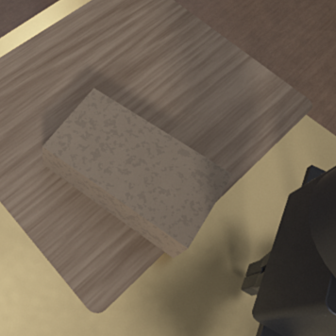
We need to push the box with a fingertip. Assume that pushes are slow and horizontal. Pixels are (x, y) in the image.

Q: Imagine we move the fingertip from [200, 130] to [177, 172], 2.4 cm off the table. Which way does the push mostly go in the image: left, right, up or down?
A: down

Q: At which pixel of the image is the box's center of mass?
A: [131, 168]

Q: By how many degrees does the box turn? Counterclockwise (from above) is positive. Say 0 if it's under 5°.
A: -20
